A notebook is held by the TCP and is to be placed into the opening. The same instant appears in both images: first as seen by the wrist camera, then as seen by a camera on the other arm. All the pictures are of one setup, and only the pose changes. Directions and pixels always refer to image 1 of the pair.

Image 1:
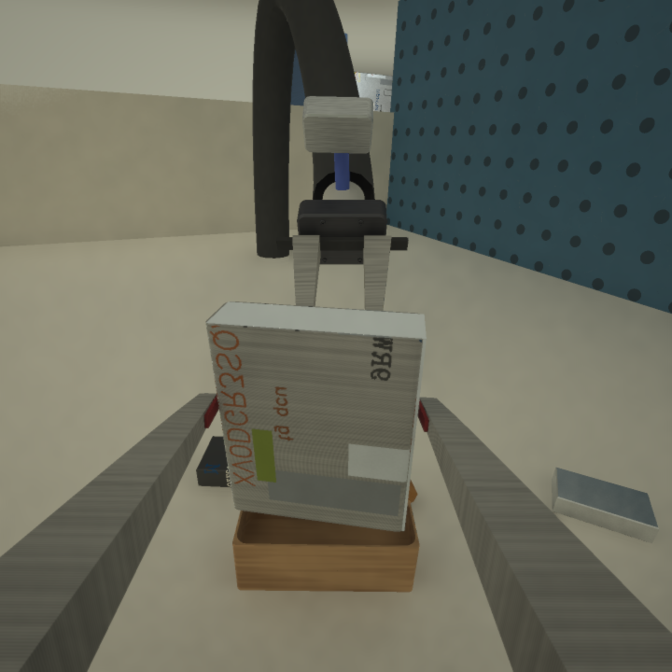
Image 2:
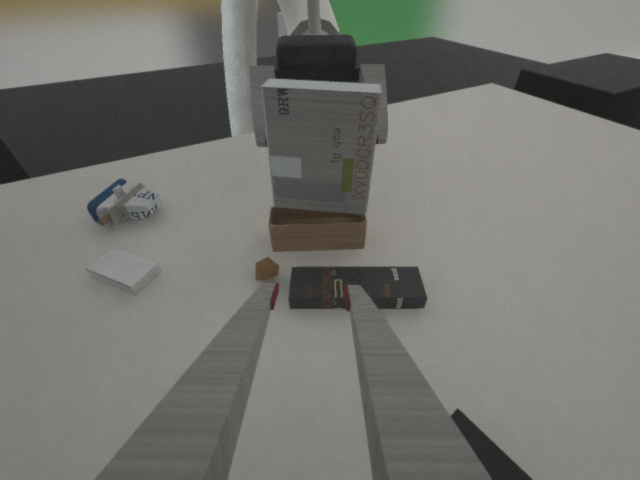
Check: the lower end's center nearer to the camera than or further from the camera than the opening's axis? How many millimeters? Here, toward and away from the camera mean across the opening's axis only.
0.8 mm further

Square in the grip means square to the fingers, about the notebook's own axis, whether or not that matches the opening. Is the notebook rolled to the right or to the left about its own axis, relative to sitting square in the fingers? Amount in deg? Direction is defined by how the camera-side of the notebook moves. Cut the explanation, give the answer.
9.3 degrees left

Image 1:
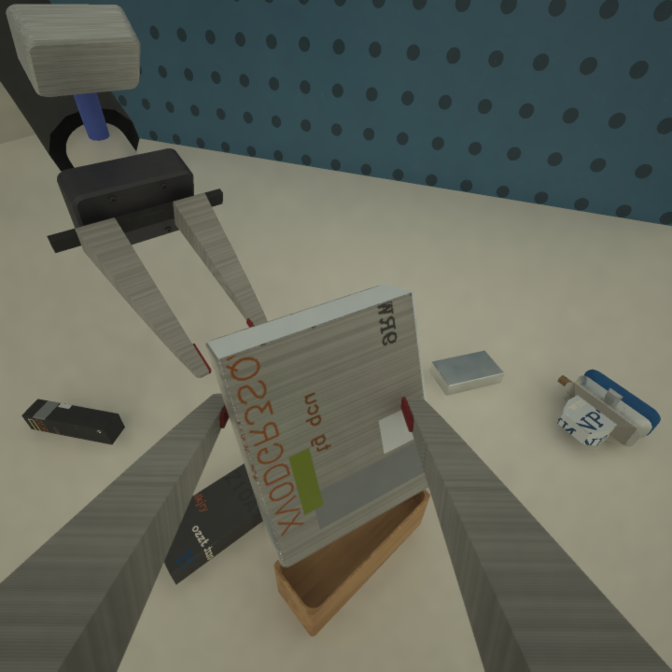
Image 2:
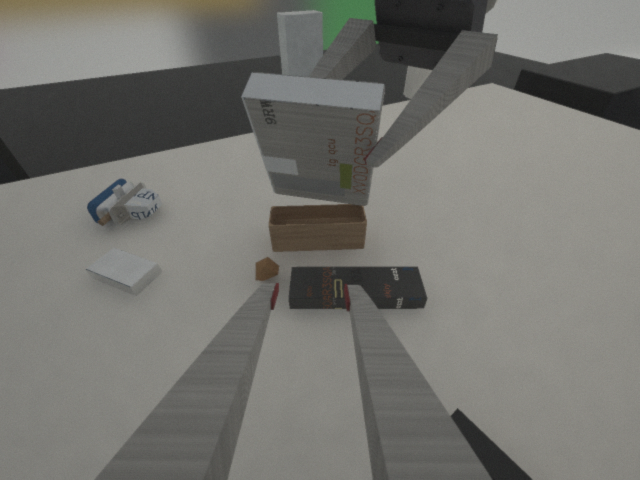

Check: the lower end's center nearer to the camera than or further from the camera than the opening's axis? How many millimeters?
3.6 mm nearer

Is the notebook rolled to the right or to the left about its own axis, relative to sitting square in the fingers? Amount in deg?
26.7 degrees right

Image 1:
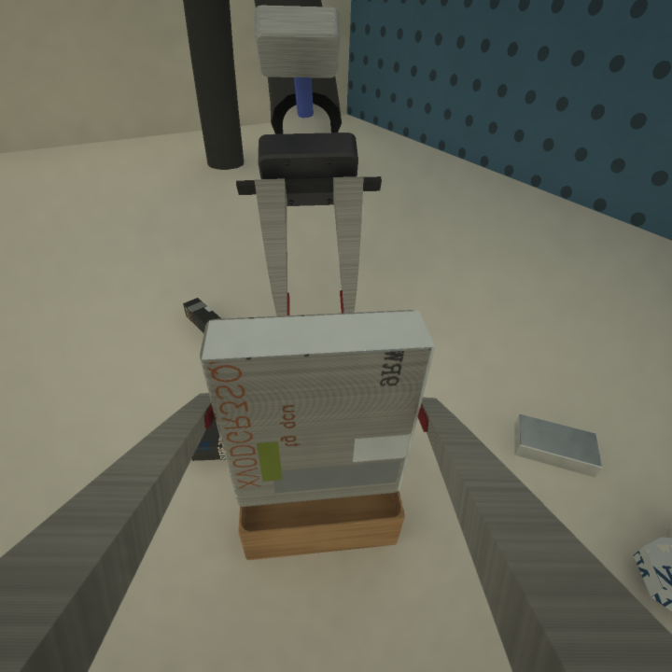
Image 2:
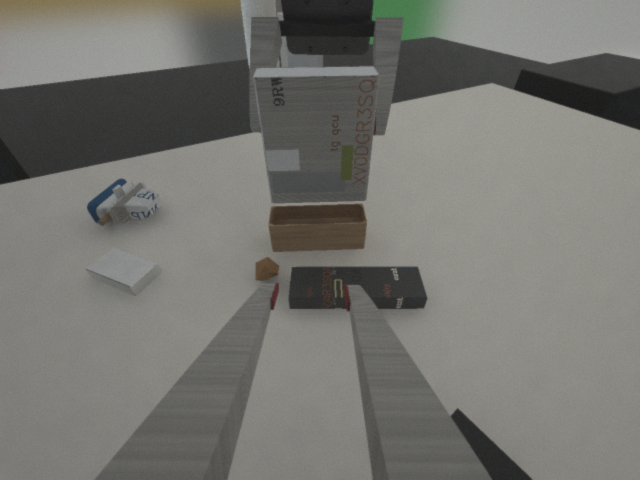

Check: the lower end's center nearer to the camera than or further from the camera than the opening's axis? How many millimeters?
0.1 mm nearer

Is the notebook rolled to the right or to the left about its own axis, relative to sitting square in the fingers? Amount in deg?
6.4 degrees right

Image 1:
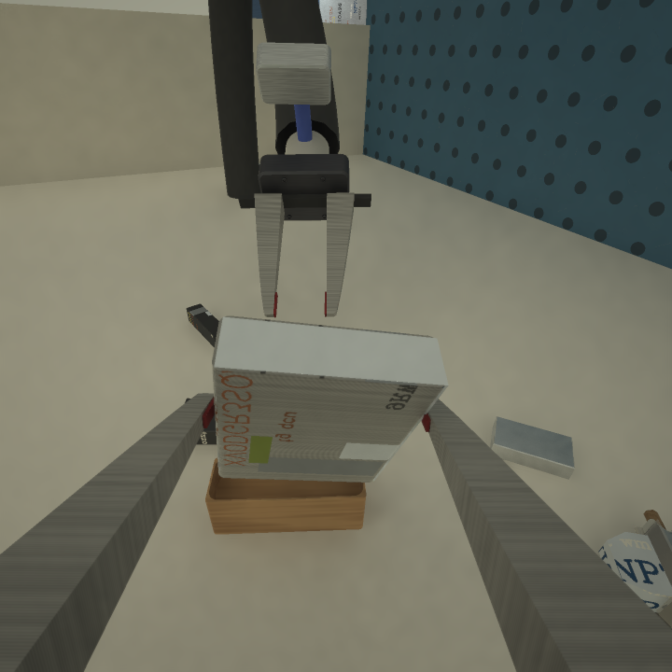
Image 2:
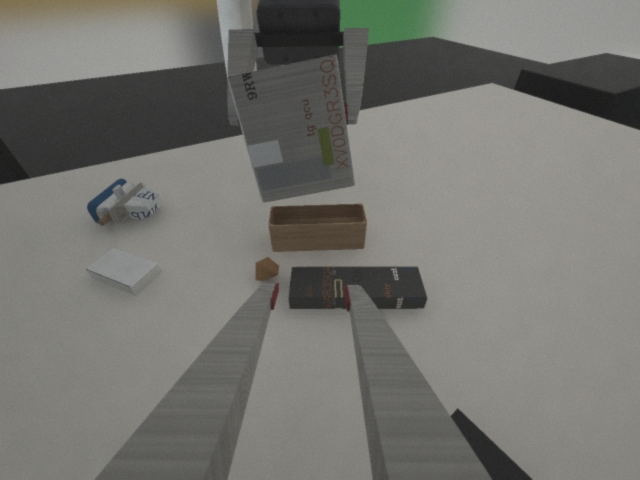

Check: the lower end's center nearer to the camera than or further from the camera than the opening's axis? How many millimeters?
6.1 mm nearer

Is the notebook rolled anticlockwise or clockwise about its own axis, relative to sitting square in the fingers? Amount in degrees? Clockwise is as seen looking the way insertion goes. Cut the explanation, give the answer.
2.5 degrees anticlockwise

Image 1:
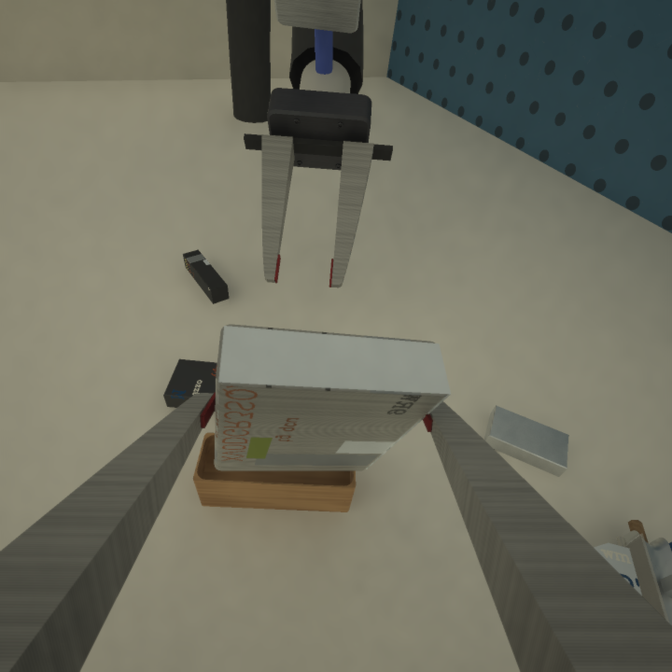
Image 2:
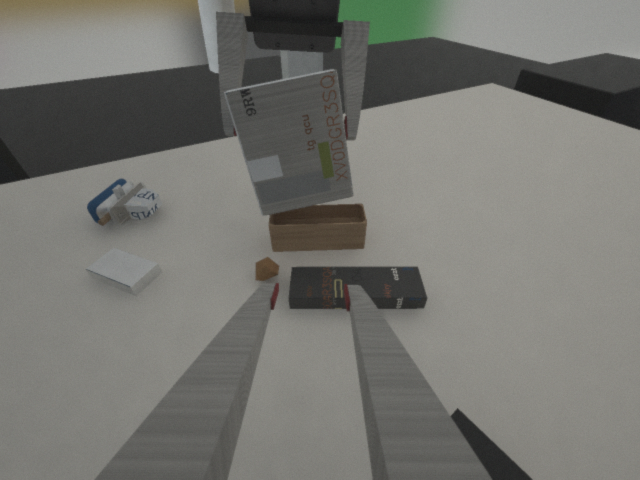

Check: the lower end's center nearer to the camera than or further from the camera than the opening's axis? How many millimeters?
1.8 mm nearer

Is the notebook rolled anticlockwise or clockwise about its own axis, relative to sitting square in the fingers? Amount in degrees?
4.3 degrees anticlockwise
